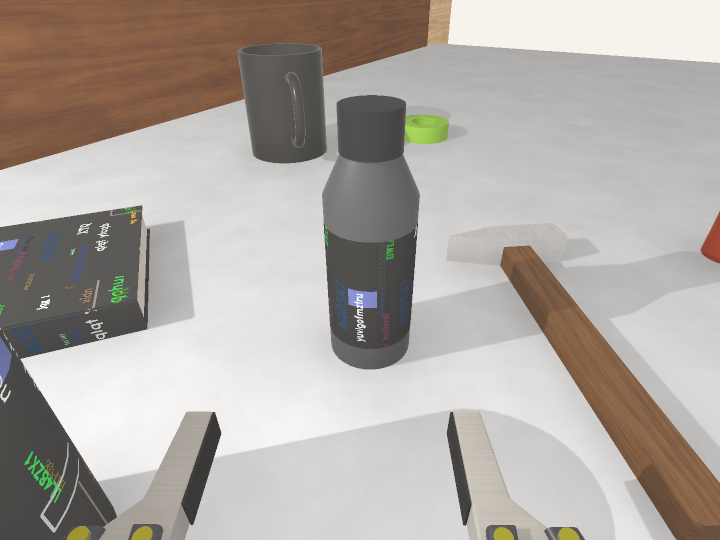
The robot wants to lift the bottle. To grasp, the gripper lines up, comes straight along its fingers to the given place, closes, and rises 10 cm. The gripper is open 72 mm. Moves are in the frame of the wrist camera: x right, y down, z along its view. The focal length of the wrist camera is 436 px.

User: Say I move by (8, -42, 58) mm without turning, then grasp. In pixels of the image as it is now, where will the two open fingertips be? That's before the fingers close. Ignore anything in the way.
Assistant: (279, 282) and (440, 282)

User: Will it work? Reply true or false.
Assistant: false

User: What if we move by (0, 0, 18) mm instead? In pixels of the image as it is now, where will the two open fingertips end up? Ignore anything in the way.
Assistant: (234, 405) and (438, 405)

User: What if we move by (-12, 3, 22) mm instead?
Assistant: (206, 411) and (403, 411)

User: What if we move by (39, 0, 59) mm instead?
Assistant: (347, 376) and (508, 376)

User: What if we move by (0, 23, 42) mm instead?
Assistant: (251, 442) and (427, 442)
